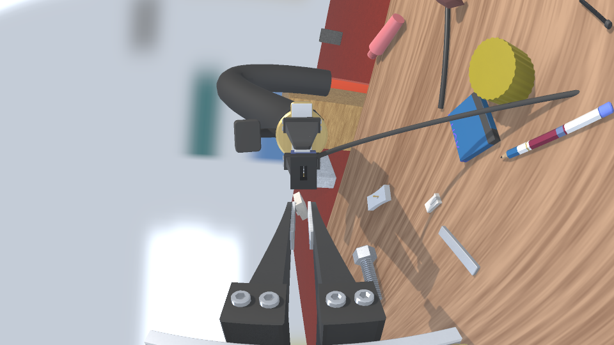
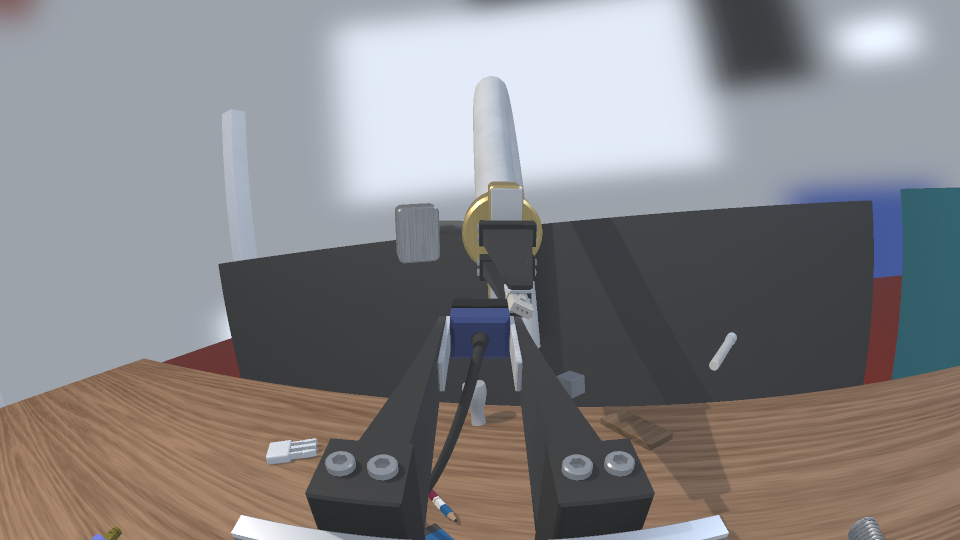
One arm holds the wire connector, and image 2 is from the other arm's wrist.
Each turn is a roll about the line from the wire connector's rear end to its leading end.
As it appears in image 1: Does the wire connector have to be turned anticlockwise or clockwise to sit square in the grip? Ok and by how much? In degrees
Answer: Clockwise, 26°
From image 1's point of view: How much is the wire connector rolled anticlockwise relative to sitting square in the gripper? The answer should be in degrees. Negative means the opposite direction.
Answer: +26
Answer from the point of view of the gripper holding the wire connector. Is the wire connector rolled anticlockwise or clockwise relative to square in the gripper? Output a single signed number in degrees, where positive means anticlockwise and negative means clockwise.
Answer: +26
